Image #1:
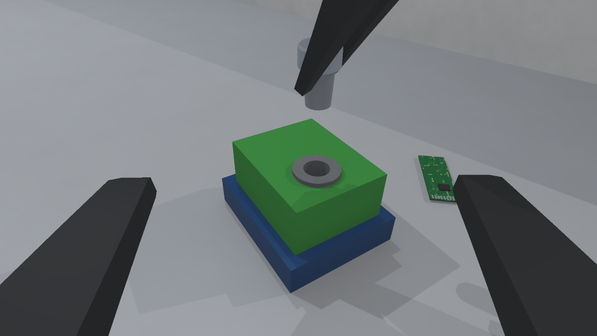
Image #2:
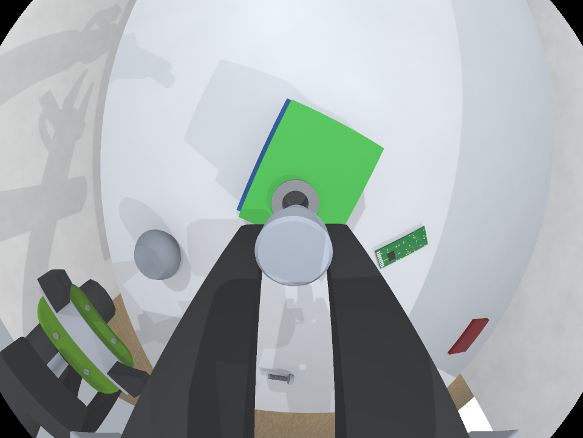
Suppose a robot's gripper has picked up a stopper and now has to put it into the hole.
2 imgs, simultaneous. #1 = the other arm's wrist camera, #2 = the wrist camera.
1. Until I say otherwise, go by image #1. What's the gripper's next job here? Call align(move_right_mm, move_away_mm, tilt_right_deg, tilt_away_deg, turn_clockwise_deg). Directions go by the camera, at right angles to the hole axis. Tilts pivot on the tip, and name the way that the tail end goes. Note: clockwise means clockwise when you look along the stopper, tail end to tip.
align(1.5, -0.9, 1, 2, 0)
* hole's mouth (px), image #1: (316, 168)
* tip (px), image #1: (317, 103)
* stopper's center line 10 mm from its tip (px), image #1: (318, 84)
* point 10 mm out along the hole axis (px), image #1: (317, 152)
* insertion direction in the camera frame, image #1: [-0.02, 0.81, 0.59]
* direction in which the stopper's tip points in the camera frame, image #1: [0.00, 0.78, 0.62]
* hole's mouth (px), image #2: (295, 203)
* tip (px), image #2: (296, 221)
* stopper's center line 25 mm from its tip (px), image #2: (293, 249)
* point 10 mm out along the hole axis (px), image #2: (295, 208)
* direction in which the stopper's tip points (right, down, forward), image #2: [0.05, -0.28, 0.96]
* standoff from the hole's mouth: 37.2 mm
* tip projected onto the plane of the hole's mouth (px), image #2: (295, 200)
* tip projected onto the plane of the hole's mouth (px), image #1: (314, 167)
